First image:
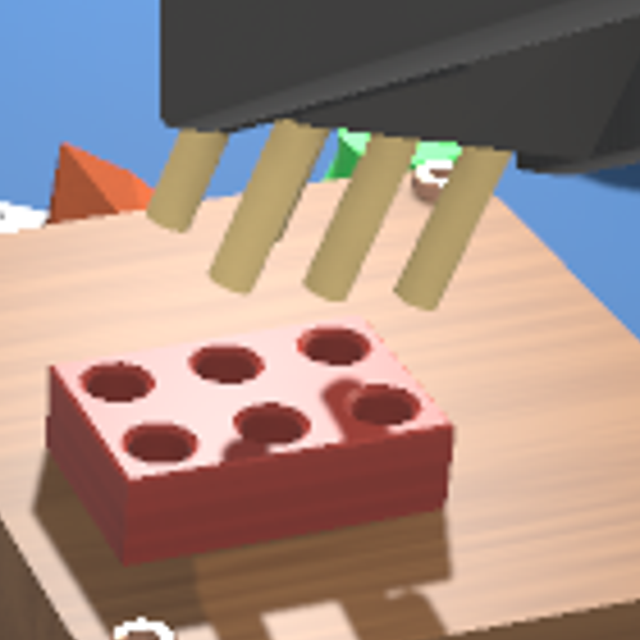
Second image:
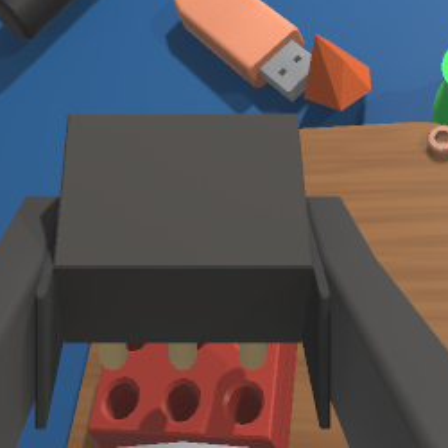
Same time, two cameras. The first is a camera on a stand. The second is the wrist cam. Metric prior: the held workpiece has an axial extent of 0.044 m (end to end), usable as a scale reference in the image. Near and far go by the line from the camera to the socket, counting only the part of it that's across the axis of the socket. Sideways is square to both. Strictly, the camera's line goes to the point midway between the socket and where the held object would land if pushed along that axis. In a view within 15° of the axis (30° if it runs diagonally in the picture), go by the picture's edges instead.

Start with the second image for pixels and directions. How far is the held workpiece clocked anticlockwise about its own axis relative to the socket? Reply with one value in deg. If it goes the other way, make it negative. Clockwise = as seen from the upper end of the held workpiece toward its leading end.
10
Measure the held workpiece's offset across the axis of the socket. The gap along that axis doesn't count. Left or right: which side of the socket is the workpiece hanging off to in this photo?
right
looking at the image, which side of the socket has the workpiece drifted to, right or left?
right
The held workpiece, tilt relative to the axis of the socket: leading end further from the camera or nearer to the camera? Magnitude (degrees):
15° further
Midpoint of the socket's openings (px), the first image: [248, 393]
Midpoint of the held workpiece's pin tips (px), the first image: [292, 259]
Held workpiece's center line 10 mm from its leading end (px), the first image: [332, 172]
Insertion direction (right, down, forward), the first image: [0.03, 0.83, 0.56]
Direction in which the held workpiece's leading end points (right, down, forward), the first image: [-0.31, 0.83, 0.47]
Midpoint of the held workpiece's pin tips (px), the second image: [182, 319]
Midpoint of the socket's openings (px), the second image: [186, 366]
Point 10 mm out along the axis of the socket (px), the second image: [167, 339]
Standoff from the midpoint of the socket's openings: 14 mm
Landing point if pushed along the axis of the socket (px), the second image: [209, 357]
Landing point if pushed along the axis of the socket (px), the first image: [281, 379]
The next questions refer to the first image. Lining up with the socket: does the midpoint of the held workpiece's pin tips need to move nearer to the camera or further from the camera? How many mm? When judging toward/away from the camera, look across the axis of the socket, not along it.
3 mm nearer
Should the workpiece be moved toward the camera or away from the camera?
toward the camera
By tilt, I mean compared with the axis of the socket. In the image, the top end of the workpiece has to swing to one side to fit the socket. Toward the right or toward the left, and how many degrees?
Toward the left, 18°
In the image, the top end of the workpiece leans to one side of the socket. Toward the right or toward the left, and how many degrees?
Toward the right, 18°
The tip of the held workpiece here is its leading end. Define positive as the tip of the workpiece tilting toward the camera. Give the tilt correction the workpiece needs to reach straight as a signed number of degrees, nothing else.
-9
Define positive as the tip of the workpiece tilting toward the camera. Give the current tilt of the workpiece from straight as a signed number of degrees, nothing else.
9
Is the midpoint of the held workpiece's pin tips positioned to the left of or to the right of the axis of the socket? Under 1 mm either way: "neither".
Right
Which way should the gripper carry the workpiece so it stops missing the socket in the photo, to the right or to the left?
It should carry it to the left.
